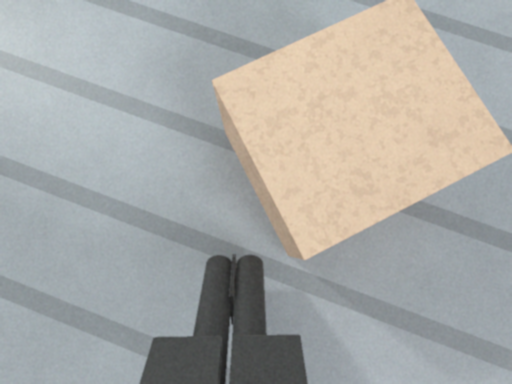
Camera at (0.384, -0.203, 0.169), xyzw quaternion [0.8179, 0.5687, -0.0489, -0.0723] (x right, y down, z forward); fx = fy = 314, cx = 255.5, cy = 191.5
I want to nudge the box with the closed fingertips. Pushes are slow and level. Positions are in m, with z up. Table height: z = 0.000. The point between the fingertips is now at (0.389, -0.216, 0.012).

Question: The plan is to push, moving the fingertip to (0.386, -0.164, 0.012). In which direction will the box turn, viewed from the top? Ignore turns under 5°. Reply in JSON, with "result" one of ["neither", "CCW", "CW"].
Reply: {"result": "CCW"}

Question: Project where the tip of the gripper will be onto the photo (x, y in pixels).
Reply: (329, 223)

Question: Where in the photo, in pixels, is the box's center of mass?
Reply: (340, 140)

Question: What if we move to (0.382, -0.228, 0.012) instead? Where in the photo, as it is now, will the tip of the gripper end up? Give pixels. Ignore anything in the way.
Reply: (205, 261)

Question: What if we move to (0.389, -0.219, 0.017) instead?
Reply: (227, 271)

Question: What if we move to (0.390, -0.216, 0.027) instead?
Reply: (233, 271)

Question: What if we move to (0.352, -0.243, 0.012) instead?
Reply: (157, 215)
